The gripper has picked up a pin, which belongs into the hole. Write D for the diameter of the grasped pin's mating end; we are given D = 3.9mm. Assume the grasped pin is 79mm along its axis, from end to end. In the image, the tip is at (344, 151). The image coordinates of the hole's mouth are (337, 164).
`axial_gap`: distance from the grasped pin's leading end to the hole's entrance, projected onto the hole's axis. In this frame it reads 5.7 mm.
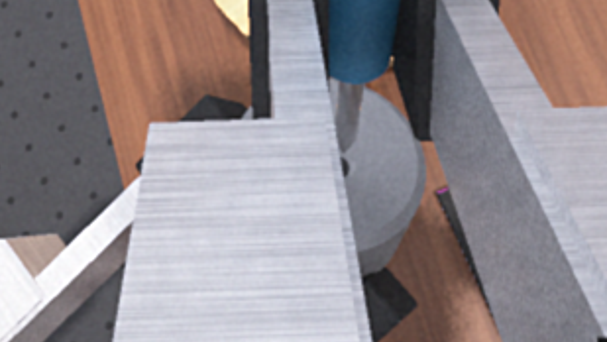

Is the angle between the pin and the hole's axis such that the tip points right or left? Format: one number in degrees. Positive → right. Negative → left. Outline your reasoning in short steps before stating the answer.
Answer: Tip at (344, 151)
30 mm back along its center line: (354, 50)
If it were straight, that would be at (376, 53)
The difference has a component of 22.0 px left
At about 7.04 px/mm, that's 22.0 / 7.04 = 3.1 mm
Its rear end leans asin(3.1 / 30) = 6° that way, so its tip points right
=> 6
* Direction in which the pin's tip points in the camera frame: [0.04, 0.59, 0.81]
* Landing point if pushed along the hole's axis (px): (338, 166)
